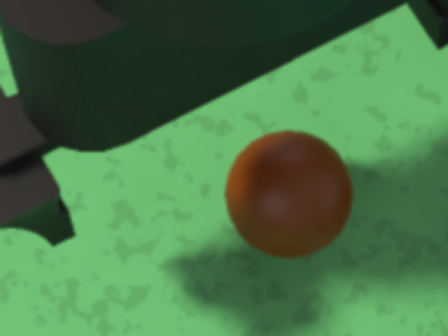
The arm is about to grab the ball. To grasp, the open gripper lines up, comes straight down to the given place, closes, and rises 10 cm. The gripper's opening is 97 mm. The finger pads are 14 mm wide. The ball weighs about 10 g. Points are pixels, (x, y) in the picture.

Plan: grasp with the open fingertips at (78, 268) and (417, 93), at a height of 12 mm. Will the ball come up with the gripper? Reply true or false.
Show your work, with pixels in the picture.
Way in: clear.
The fingers overlap it by 20 mm from their tips.
Width at the pads: 30 mm
Once gripped, the pads press on it about 20° from head-on.
Weight: about 10 g
Center of mass: (289, 194), 10 mm horizontally from the middle of where it's gripped
The pads can hold that.
Answer: true
